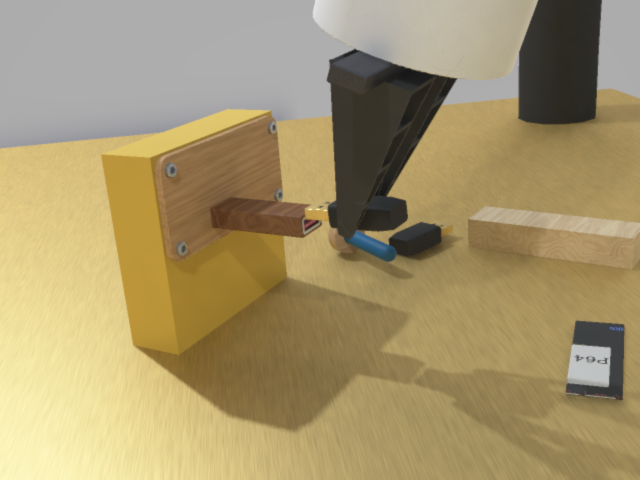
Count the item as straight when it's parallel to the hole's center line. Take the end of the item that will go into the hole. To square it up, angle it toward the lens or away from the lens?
Toward the lens
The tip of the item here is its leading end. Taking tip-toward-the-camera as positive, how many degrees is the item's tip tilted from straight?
-5.8 degrees
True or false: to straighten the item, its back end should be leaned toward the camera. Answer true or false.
false
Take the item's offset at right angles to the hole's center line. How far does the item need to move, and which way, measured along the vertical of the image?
5 mm toward the bottom
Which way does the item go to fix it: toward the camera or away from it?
Away from the camera, 3 mm.
